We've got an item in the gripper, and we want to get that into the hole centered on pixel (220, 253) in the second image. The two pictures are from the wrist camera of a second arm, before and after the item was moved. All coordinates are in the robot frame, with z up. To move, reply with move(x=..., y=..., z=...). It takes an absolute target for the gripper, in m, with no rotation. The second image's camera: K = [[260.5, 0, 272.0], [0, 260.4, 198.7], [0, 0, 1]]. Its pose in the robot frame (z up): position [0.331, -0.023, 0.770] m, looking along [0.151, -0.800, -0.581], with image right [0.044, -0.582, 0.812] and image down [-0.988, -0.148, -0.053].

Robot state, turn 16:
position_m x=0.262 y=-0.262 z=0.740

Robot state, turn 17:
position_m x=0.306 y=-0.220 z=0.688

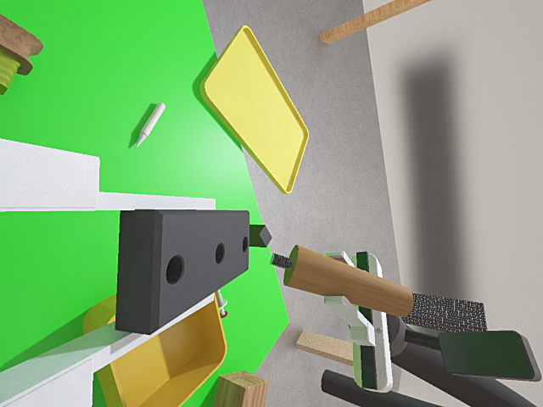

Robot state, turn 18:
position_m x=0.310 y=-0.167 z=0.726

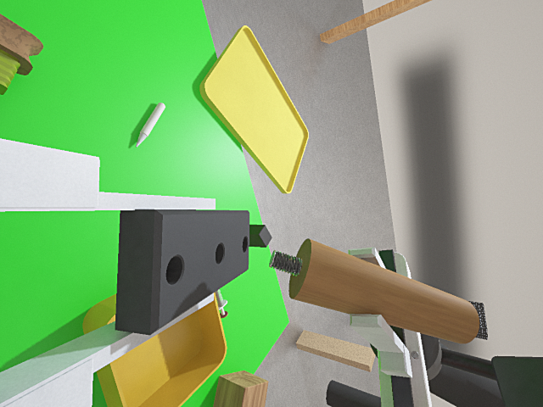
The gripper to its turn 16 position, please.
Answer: move(x=0.262, y=-0.262, z=0.740)
